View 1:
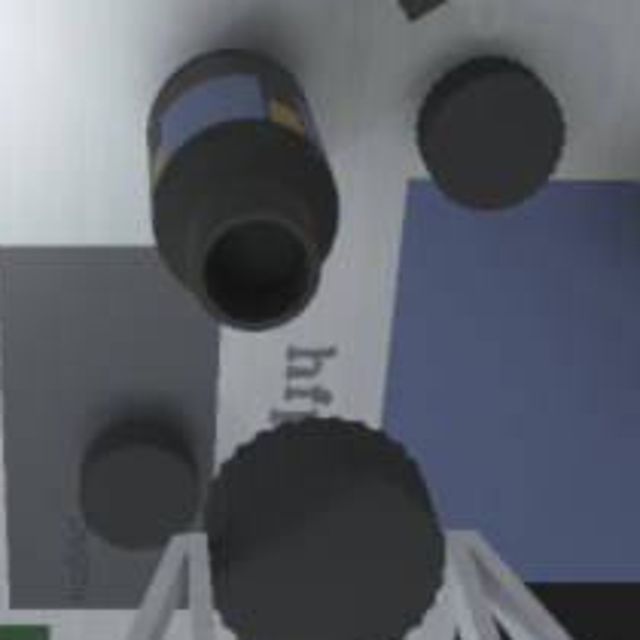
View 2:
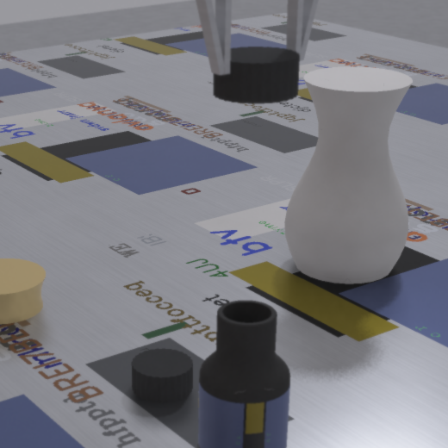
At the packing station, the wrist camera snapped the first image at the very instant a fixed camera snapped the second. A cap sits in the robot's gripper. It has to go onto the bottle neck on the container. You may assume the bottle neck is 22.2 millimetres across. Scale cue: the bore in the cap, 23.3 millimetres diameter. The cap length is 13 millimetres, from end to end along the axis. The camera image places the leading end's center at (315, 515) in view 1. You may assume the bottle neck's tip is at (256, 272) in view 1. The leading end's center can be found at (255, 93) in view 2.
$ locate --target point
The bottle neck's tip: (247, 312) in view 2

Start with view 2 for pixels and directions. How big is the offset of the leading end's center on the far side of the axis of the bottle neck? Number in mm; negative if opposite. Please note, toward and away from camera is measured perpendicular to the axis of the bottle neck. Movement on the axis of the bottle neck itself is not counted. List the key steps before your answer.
View 2: leading end at (255, 93), bottle neck at (247, 312)
View 1: leading end at (315, 515), bottle neck at (256, 272)
Let g be the gap along the axis, d the offset away from view 2's camera, and s the offset to the right in view 2
s ≈ 0.0 mm
In view 2 it looks 73.0 mm out along the axis: 0.9 g + 0.43 d = 73.0
In view 1 it looks 1.2 mm across the axis (right is positive): -0.8 d - 0.6 s = 1.2
Solving: g = 81.8 mm, d = -1.5 mm
Answer: -1.5
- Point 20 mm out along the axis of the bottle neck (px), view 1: (266, 321)
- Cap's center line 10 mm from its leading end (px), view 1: (323, 559)
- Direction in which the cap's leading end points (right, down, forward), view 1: [-0.01, -0.58, 0.81]
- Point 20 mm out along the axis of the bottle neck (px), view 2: (248, 262)
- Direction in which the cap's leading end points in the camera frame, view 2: [0.02, 0.91, 0.42]
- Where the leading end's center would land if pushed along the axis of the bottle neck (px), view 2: (247, 313)
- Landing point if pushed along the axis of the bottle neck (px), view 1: (262, 265)
